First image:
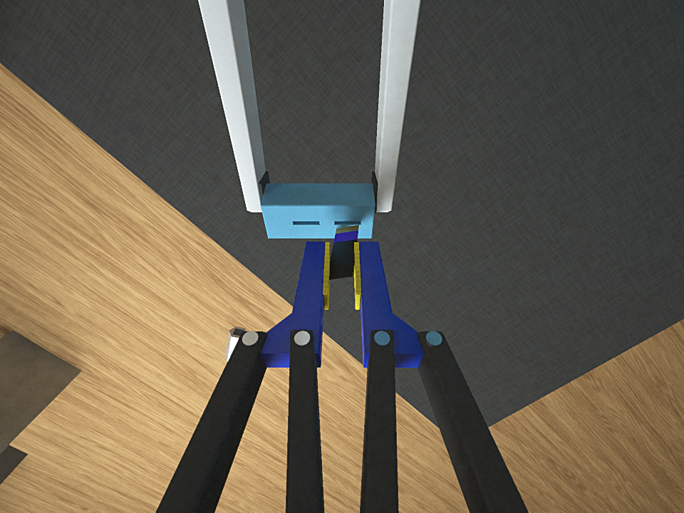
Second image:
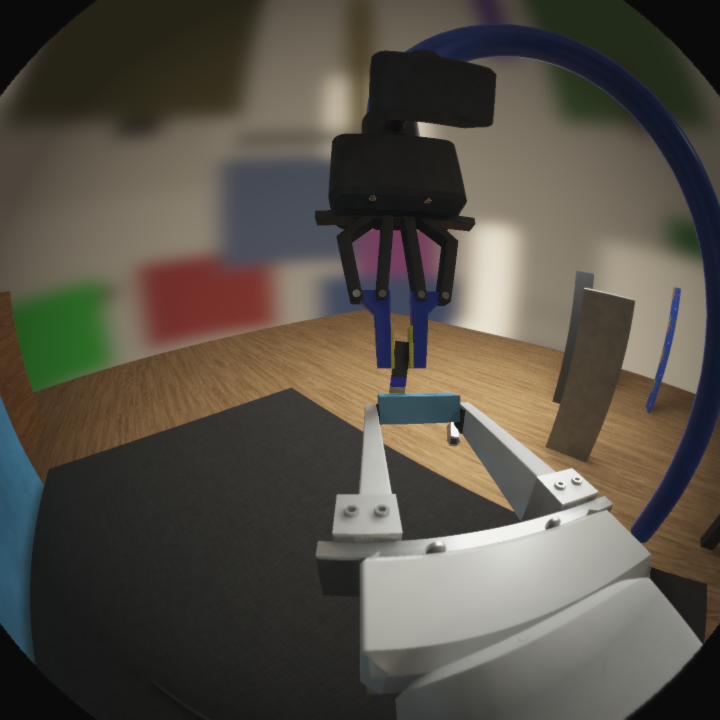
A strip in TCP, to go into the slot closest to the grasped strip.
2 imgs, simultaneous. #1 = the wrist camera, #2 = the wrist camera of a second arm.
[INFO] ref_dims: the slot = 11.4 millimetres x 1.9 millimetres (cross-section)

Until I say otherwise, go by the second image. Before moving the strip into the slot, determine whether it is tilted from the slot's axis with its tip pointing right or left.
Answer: left

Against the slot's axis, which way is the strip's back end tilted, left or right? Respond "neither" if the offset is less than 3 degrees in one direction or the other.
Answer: right

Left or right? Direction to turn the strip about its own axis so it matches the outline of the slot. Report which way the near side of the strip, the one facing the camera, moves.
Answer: left

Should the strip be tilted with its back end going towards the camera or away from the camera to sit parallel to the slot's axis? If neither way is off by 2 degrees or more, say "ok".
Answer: away

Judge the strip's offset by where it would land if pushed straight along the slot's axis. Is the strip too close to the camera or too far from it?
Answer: Too far

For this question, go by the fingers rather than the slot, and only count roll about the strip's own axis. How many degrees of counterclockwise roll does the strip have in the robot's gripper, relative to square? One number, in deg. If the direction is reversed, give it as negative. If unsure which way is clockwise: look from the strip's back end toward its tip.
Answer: 15

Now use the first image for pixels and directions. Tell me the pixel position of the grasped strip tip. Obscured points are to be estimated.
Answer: (347, 227)

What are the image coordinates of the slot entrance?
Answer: (348, 223)

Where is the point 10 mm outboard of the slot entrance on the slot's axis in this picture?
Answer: (348, 239)

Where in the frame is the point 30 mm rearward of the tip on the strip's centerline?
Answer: (339, 275)

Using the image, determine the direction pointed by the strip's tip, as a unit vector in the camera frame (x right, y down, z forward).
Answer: [0.11, -0.65, 0.75]

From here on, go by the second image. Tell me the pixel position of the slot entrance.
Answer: (397, 394)

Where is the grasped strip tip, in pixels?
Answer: (396, 393)

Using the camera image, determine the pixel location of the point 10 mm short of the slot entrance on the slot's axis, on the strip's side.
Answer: (397, 378)

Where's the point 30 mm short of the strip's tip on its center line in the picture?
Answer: (402, 343)

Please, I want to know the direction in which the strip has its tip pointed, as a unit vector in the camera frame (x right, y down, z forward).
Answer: [-0.11, 0.99, 0.06]

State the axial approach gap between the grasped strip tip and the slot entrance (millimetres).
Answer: 0.6 mm

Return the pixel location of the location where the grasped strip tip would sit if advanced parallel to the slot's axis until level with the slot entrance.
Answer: (396, 394)

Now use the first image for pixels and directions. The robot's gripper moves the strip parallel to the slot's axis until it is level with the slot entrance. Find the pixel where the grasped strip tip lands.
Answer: (347, 226)

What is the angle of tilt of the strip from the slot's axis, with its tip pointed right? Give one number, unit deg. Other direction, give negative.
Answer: 6

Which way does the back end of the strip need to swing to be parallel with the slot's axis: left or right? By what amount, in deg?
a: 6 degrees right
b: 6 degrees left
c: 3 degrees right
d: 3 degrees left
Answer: a
